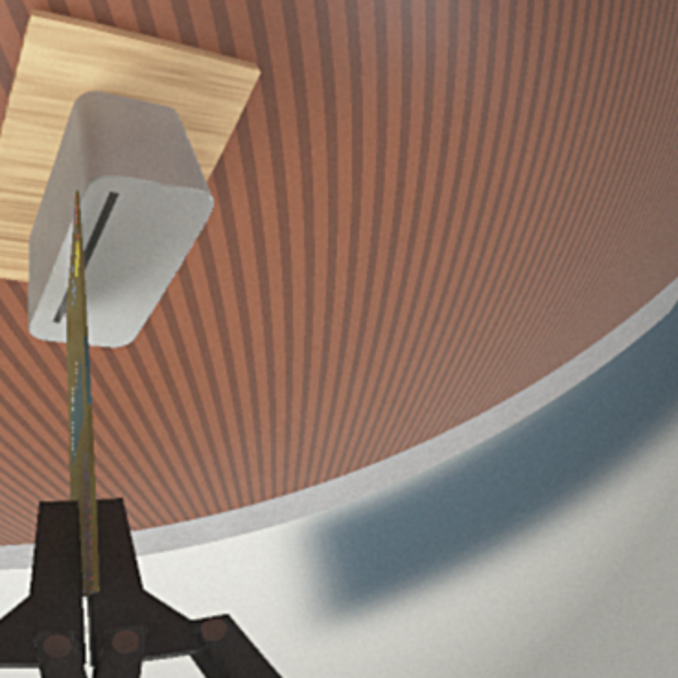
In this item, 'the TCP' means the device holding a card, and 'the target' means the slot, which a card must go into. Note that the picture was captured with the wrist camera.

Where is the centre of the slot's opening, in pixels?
[82, 266]

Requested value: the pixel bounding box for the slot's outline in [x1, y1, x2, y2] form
[51, 191, 119, 323]

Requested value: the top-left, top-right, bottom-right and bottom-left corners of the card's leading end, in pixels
[75, 194], [78, 194], [68, 309], [65, 309]

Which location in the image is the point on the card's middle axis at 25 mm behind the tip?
[75, 340]

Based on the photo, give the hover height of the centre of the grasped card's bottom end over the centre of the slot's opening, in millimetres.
3

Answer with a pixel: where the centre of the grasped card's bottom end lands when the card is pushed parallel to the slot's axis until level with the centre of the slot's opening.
[71, 252]

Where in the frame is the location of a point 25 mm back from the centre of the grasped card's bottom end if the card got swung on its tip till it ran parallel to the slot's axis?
[77, 335]

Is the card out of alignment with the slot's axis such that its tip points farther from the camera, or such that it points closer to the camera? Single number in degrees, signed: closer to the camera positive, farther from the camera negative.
6

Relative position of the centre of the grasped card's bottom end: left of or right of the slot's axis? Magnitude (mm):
3 mm left

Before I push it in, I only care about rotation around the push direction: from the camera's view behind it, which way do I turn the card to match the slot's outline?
Clockwise

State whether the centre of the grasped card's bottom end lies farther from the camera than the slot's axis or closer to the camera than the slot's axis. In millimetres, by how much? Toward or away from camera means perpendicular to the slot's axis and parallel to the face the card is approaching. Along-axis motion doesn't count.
6 mm closer

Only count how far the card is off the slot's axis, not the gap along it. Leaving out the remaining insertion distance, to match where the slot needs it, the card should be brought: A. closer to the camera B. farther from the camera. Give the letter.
B

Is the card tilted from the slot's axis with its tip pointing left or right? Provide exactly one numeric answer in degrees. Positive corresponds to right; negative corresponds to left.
2

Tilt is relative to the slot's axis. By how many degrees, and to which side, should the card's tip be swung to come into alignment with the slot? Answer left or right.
2 degrees, left

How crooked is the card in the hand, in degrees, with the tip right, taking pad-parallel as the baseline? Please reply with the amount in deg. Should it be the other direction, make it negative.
1
